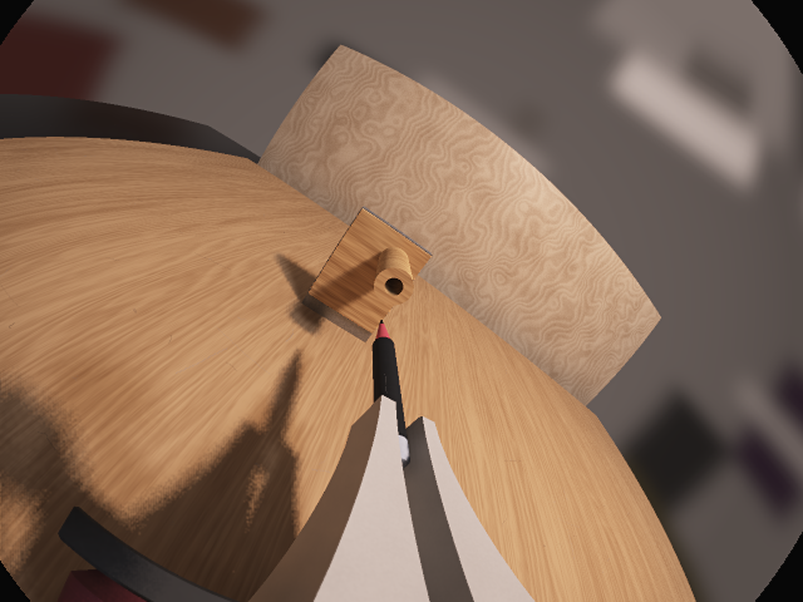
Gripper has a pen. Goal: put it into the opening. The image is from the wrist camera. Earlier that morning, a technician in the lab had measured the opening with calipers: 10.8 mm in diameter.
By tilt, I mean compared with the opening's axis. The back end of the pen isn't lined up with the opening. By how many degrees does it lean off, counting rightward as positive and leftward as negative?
+4°
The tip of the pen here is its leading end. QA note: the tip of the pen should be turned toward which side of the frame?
Right
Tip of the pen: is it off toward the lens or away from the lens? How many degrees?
Toward the lens, 3°
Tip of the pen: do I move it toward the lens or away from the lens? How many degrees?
Away from the lens, 3°
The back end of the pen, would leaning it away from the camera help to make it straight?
No
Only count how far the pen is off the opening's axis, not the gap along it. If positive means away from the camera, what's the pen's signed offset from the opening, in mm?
+11.7 mm
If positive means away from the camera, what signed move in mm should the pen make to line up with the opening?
-11.7 mm
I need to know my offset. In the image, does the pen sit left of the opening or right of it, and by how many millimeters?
Left of it, 6.1 mm
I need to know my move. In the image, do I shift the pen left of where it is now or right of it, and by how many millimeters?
Right of it, 6.1 mm
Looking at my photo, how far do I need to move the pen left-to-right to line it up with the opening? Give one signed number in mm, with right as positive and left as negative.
+6.1 mm
